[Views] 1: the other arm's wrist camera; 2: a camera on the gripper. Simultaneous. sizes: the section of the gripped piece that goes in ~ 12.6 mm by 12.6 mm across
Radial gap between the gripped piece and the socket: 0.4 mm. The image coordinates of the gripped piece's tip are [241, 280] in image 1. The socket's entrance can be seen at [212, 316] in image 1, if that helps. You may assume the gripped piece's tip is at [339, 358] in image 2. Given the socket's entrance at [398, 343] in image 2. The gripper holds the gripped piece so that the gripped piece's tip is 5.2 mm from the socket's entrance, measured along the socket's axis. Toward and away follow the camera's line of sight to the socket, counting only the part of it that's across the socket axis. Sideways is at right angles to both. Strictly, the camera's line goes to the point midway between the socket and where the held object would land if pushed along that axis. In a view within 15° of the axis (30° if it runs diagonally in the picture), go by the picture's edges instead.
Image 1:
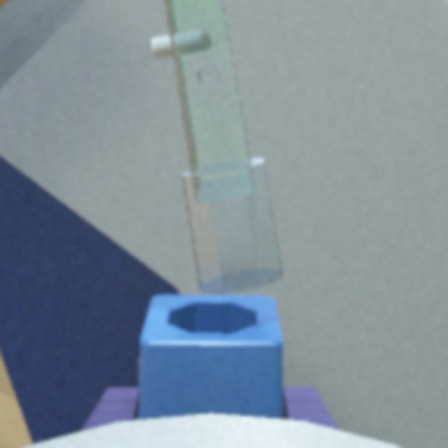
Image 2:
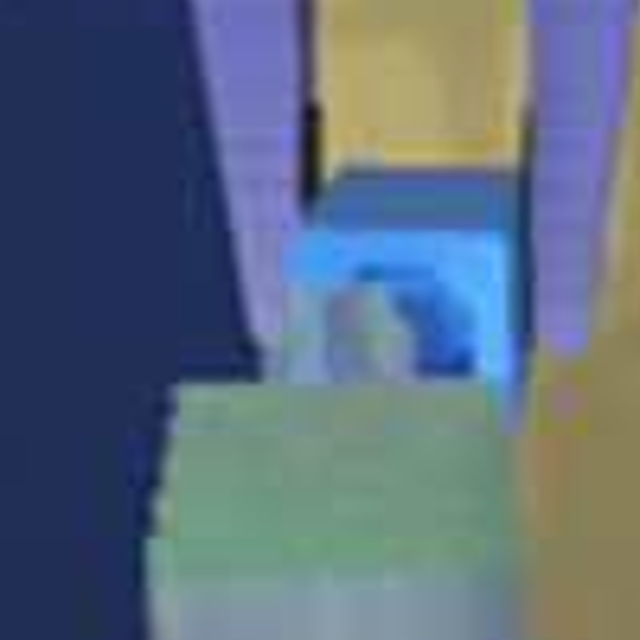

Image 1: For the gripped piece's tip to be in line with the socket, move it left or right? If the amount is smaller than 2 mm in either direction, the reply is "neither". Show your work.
Tip at [241, 280], socket at [212, 316]
Gap along the axis ≈ 5.2 mm
Pushed straight in, it lands at [241, 317]
Its miss has a component of 29.0 px right
Scale that way ≈ 6.64 px/mm
Offset = 29.0 / 6.64 = 4.4 mm
=> Left
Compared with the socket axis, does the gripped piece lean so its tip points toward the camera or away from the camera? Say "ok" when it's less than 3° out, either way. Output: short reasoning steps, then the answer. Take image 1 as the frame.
If it were straight, the gripped piece would be seen about 74° from end-on
It's seen about 76° from end-on
Its tail end leans 76 - 74 = 2° away from the camera, so its tip points toward the camera
=> ok
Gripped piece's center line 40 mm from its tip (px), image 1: [198, 19]
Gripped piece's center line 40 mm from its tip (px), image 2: [341, 572]
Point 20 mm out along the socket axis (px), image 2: [361, 424]
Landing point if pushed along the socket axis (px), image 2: [349, 338]
